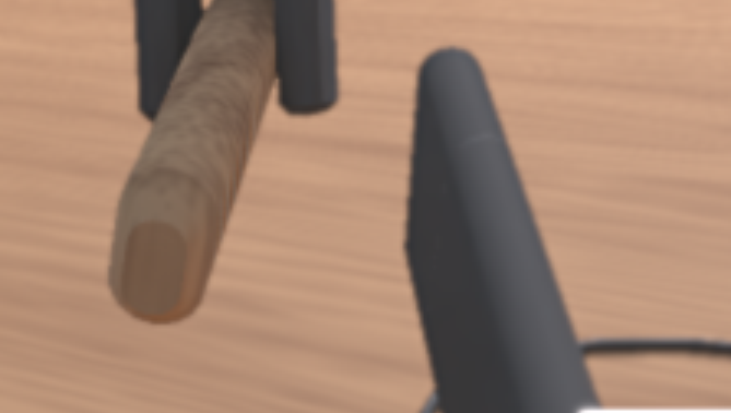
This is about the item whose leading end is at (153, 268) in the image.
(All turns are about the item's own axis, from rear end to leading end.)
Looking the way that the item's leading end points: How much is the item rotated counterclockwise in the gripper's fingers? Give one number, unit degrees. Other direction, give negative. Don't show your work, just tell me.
15
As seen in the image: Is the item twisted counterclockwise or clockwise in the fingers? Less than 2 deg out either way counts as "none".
Clockwise
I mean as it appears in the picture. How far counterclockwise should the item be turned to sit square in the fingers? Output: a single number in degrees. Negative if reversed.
15
